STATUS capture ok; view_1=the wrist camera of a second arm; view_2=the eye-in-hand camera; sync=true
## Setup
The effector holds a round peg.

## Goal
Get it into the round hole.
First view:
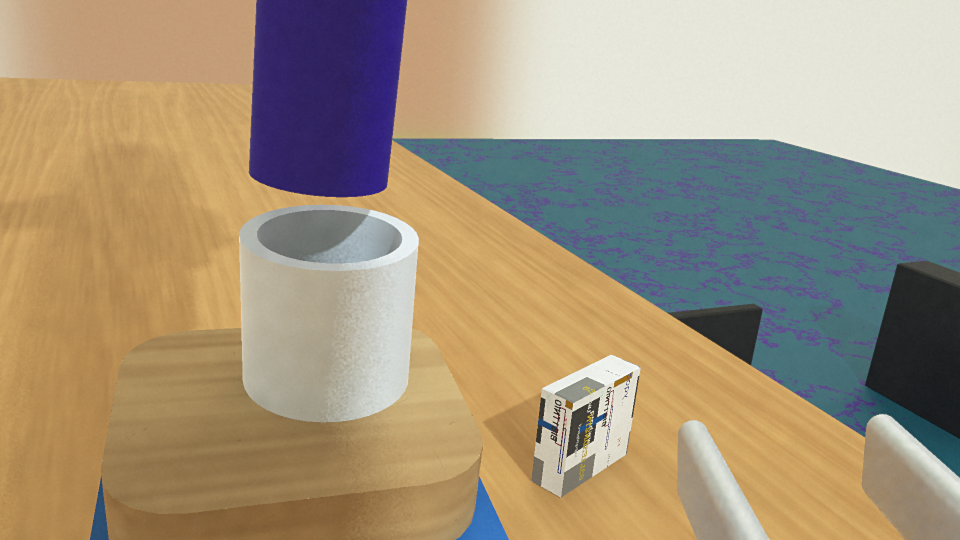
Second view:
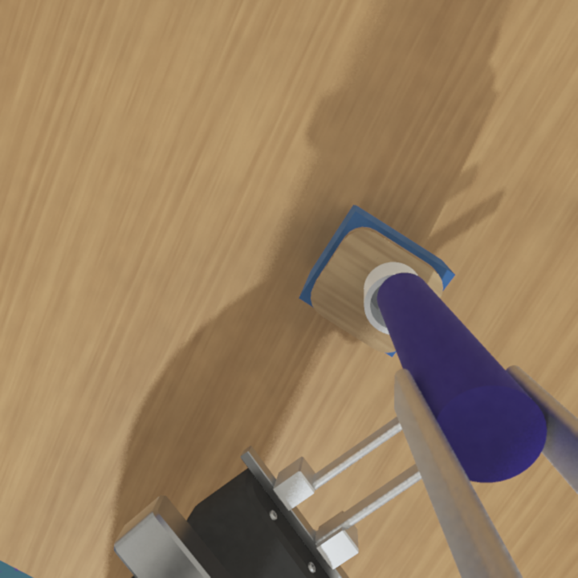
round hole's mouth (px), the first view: (330, 234)
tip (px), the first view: (319, 177)
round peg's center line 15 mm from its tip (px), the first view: (326, 90)
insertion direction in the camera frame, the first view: [-0.10, 0.91, 0.41]
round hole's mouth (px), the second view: (396, 305)
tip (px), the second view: (403, 297)
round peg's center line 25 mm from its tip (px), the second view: (414, 315)
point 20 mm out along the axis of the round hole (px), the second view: (400, 318)
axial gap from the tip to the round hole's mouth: 8 mm
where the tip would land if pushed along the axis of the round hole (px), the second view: (401, 293)
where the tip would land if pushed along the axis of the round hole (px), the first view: (318, 221)
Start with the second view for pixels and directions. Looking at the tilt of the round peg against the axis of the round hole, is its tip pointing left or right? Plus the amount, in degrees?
left, 4°
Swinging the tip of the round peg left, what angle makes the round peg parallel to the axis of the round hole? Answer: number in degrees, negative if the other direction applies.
-4
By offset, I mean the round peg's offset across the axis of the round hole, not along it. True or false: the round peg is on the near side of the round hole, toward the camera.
True
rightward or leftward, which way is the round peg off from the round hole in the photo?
rightward
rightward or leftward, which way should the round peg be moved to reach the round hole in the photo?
leftward
